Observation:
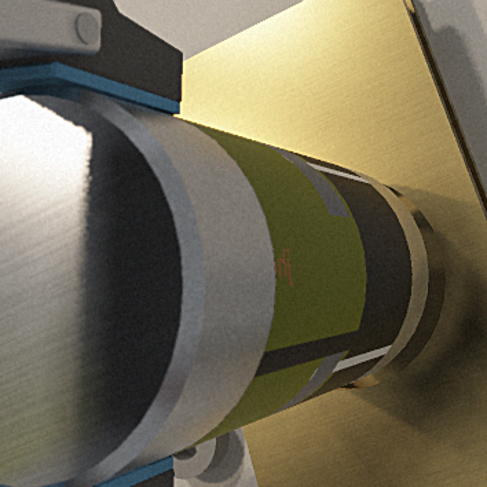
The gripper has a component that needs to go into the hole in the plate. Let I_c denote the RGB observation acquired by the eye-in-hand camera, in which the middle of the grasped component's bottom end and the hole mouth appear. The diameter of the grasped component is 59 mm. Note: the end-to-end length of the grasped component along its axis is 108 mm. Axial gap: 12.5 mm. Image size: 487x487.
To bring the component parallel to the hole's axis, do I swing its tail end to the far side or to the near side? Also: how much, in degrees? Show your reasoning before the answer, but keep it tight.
If it were straight, the component would be seen about 22° from end-on
It's seen about 24° from end-on
Its tail end leans 24 - 22 = 2° to the far side, so its leading end points to the near side
=> near side, 2°
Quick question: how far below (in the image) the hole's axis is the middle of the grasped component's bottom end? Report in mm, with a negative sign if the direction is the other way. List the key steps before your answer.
Leading end at [327, 274], hole at [341, 281]
Gap along the axis ≈ 12.5 mm
Pushed straight in, it lands at [343, 277]
Its miss has a component of 4.7 px toward the top of the picture
Scale that way ≈ 3.47 px/mm
Offset = 4.7 / 3.47 = 1.4 mm
=> -1.4
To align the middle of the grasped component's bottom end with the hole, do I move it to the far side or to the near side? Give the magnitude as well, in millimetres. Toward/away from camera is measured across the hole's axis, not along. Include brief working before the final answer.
Leading end at [327, 274], hole at [341, 281]
Gap along the axis ≈ 12.5 mm
Pushed straight in, it lands at [343, 277]
Its miss has a component of 1.0 px to the near side
Scale that way ≈ 3.21 px/mm
Offset = 1.0 / 3.21 = 0.3 mm
=> far side, 0.3 mm
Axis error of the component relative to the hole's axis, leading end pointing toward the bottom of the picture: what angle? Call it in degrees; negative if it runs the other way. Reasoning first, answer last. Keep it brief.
Leading end at [327, 274]
50 mm back along its center line: [232, 278]
If it were straight, that would be at [238, 259]
The difference has a component of 19.2 px toward the bottom of the picture
At about 4.72 px/mm, that's 19.2 / 4.72 = 4.1 mm
Its tail end leans asin(4.1 / 50) = 5° that way, so its leading end points toward the top of the picture
=> -5
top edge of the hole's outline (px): [358, 177]
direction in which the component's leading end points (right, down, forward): [0.34, 0.07, 0.94]
